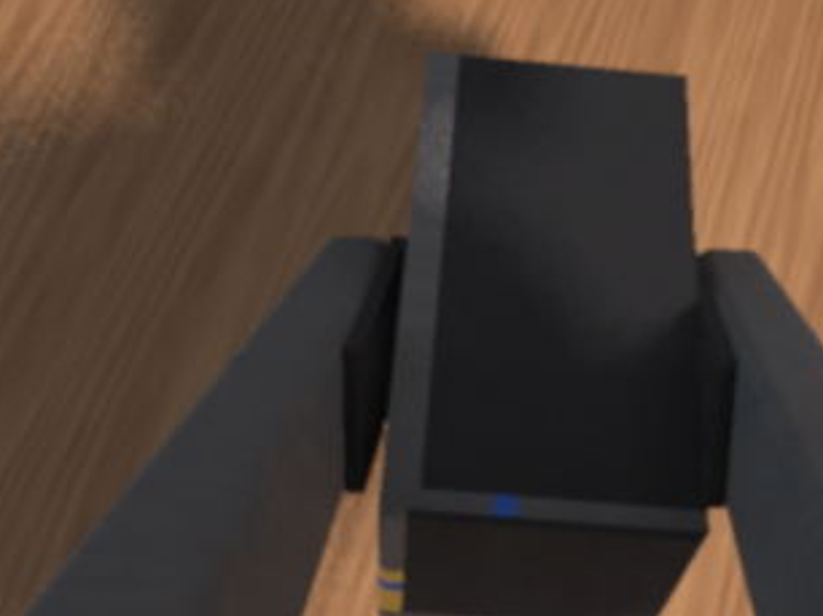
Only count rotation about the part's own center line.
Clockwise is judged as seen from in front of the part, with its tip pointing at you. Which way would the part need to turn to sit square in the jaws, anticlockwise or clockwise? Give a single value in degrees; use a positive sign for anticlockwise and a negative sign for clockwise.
-5.4

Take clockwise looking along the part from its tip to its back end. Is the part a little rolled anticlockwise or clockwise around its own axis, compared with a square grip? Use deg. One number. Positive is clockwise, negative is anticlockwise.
-5.4

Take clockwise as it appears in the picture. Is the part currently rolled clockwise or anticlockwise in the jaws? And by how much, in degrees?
5.4 degrees clockwise

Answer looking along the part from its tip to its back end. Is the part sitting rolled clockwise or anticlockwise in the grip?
Anticlockwise
